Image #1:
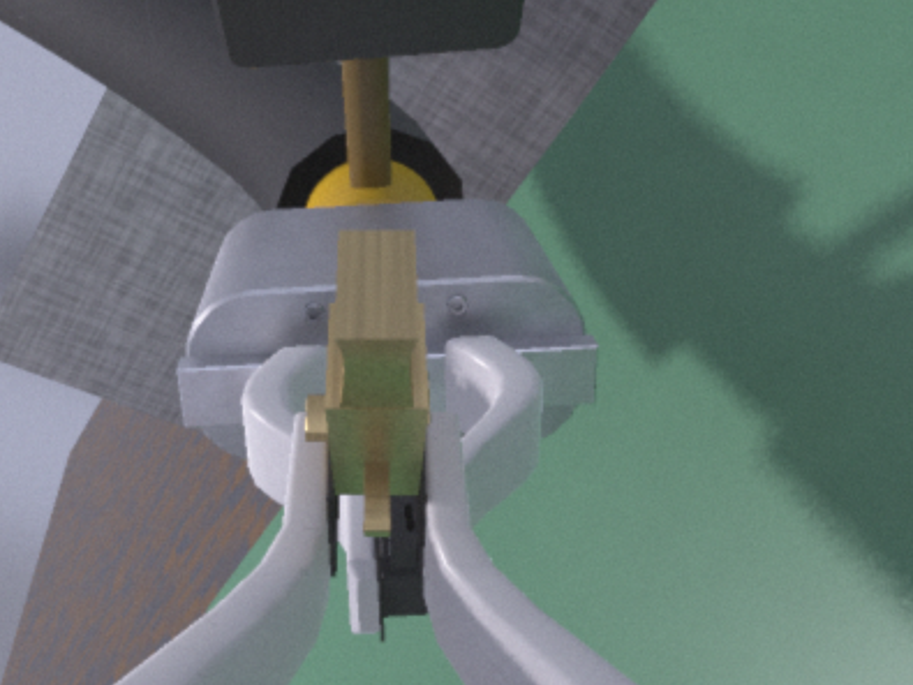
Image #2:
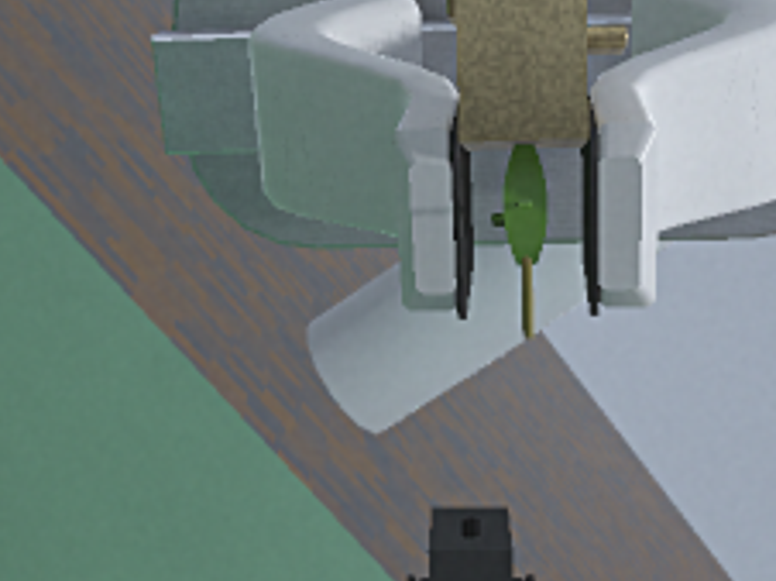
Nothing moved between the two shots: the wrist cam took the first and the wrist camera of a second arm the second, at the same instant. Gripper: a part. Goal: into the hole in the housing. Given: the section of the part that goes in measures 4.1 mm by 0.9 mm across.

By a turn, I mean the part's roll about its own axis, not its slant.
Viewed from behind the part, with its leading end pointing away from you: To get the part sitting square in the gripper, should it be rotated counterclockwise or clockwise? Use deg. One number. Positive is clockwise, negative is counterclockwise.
0
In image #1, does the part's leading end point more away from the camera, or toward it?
Away
